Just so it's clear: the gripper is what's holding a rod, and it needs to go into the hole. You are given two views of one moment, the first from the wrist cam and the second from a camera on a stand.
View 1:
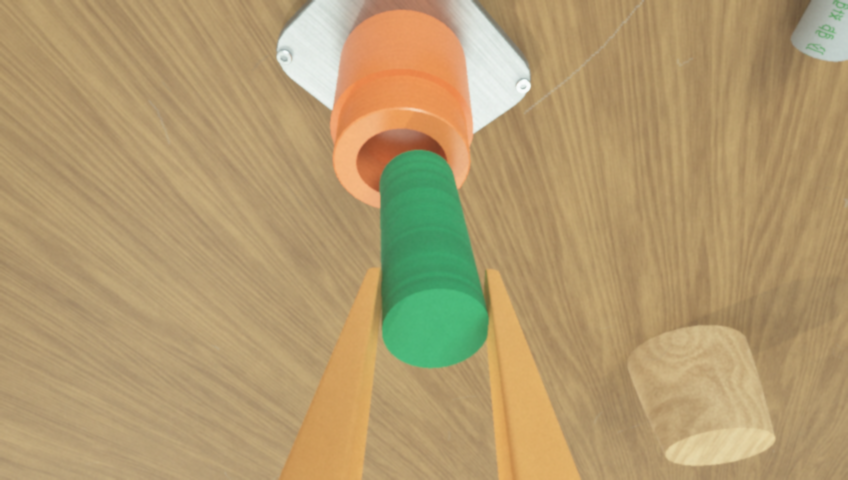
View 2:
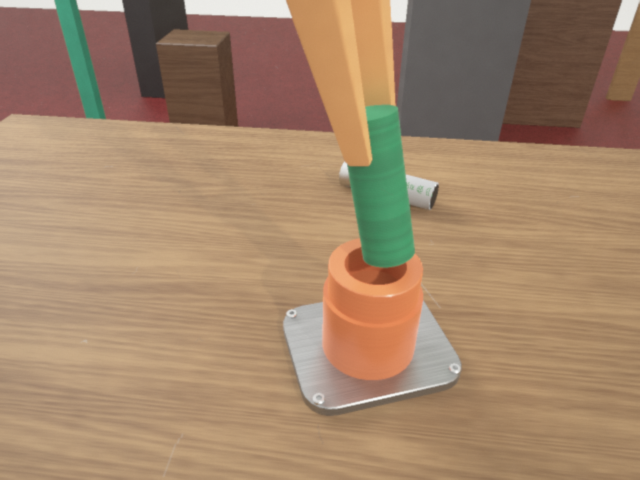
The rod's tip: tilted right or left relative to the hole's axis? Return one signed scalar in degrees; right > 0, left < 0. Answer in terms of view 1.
-3
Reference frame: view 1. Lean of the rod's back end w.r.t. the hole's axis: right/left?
Right
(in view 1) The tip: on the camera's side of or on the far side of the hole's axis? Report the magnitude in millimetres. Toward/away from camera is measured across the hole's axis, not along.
3.7 mm to the far side
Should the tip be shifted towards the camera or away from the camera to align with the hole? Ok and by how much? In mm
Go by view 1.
3.7 mm towards
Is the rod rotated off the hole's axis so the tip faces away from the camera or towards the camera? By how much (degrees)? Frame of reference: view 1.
15 degrees away
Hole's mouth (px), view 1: [401, 165]
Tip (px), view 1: [417, 184]
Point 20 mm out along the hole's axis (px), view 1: [401, 217]
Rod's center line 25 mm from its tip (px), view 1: [423, 234]
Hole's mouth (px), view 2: [375, 264]
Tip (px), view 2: [388, 253]
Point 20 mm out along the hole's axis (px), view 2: [379, 223]
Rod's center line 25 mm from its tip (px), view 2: [380, 197]
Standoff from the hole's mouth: 3.9 mm
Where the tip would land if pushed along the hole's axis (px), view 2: [388, 261]
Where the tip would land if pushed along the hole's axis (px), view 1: [417, 174]
